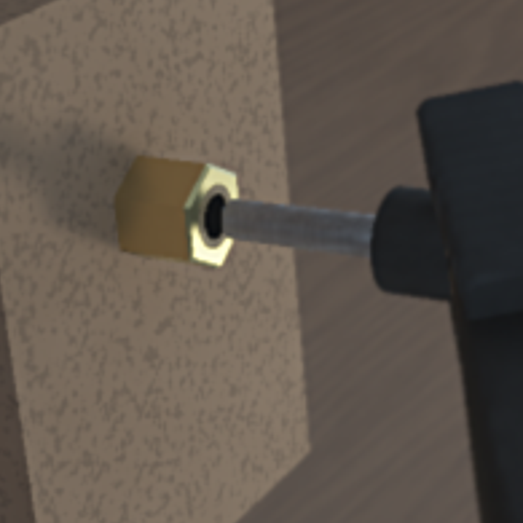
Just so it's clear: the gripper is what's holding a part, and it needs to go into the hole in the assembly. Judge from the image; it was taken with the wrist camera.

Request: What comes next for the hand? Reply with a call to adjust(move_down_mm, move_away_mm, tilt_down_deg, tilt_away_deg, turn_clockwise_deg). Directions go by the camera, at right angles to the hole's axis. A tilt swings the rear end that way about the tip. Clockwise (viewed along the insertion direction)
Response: adjust(0.0, 0.0, 0, 0, 0)
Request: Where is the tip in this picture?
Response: [227, 218]
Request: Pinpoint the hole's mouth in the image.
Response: [215, 216]
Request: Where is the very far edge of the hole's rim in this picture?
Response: [227, 218]
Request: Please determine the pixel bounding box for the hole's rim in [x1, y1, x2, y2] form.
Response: [203, 193, 227, 240]
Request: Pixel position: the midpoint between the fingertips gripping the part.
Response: [492, 228]
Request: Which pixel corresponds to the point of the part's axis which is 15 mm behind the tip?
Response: [365, 236]
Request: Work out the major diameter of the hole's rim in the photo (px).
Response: 48
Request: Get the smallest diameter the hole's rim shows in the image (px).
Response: 24
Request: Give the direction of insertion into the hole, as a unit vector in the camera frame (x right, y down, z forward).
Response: [-0.88, -0.13, 0.46]
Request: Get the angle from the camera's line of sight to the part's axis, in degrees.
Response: 60
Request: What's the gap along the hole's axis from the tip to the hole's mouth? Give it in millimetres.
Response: 1.3 mm
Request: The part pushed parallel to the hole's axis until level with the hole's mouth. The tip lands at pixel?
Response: [215, 216]
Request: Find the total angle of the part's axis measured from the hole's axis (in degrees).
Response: 0
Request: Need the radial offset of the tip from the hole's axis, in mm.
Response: 0.0
